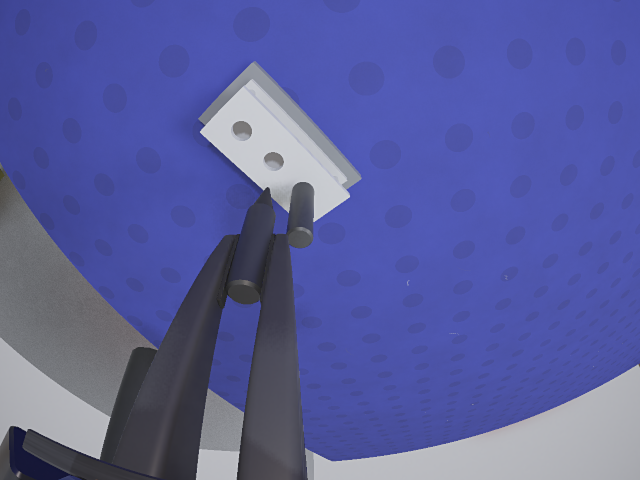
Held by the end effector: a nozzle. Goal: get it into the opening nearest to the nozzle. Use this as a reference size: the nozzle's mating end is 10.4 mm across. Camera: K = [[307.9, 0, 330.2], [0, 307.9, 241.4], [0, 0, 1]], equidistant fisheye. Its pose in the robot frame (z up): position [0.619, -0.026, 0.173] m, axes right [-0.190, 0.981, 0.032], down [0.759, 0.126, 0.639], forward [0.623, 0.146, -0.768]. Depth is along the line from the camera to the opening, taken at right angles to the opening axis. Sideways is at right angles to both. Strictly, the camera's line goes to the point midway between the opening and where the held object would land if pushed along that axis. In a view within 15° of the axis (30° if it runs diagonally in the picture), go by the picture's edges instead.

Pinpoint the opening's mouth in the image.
(273, 161)

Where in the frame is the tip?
(267, 189)

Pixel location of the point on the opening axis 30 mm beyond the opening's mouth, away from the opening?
(264, 191)

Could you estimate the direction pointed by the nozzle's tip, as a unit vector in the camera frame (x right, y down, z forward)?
[-0.03, -0.66, 0.75]

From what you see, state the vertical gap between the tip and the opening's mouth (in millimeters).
22.8 mm

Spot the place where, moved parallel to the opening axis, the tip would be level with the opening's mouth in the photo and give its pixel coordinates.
(273, 167)

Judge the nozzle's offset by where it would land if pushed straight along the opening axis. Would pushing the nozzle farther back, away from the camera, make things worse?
Yes

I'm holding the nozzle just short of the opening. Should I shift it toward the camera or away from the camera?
I should shift it toward the camera.

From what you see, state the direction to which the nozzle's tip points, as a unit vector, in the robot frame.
[-0.03, 0.00, -1.00]

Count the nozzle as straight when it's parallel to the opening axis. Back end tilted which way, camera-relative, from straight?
Away from the camera.

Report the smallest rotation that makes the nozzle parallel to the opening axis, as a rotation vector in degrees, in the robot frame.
[0, -2, 0]

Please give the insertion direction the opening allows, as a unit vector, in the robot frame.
[0.00, 0.00, -1.00]
